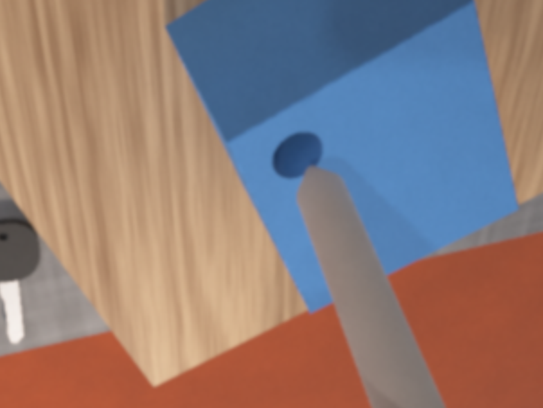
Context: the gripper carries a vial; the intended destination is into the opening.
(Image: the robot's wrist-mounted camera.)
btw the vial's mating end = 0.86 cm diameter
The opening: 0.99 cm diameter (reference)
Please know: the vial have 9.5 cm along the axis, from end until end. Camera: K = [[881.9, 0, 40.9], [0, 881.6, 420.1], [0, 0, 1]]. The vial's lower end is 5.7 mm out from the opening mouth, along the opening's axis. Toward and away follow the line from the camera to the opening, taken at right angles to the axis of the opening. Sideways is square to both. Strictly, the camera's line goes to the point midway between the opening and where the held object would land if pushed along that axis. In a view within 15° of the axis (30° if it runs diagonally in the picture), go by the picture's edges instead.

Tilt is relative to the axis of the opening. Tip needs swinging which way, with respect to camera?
Toward the camera.

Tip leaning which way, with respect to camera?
Away from the camera.

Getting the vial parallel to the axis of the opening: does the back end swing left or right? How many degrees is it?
5.4° right

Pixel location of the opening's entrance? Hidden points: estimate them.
(297, 155)

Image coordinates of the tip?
(311, 171)

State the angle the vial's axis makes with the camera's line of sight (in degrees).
32.9

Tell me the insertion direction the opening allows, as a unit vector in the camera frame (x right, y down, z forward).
[-0.13, -0.72, 0.68]

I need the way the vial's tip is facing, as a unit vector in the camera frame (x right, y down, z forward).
[0.01, -0.71, 0.71]

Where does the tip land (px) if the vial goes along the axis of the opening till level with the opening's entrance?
(302, 155)
